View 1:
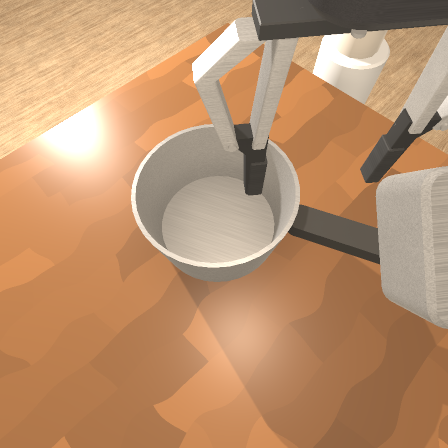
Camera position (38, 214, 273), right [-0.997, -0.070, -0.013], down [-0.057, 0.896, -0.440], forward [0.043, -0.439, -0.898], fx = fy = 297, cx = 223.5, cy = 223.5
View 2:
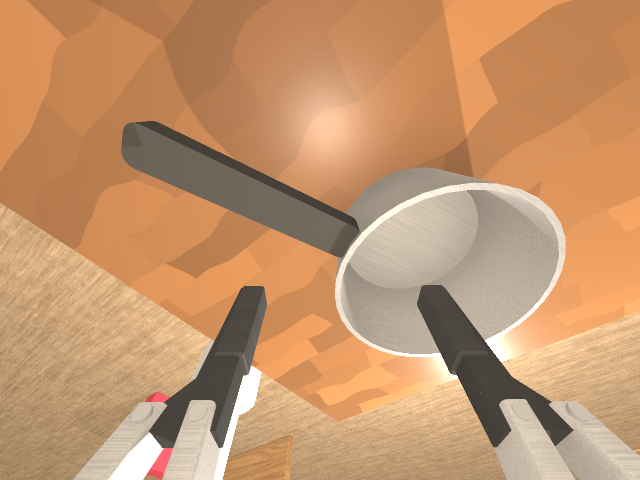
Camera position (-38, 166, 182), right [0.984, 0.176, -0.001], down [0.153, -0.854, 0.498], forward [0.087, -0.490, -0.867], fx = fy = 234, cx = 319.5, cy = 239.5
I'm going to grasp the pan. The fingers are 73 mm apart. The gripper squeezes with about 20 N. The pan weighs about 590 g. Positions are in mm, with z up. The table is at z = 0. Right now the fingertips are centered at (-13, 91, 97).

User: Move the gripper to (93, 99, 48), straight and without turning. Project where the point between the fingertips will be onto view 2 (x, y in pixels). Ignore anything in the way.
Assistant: (490, 255)

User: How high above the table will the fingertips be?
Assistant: 48 mm

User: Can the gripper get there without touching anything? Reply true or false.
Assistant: false

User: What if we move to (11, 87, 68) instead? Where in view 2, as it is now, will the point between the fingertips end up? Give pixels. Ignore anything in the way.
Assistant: (376, 270)

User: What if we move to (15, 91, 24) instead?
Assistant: (370, 232)

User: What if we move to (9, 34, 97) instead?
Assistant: (357, 369)

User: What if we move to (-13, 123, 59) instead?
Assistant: (349, 203)

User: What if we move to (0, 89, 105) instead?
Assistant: (370, 313)

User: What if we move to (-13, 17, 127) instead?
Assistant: (317, 438)

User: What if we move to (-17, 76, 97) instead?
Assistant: (328, 316)

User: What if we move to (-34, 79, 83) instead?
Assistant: (298, 287)
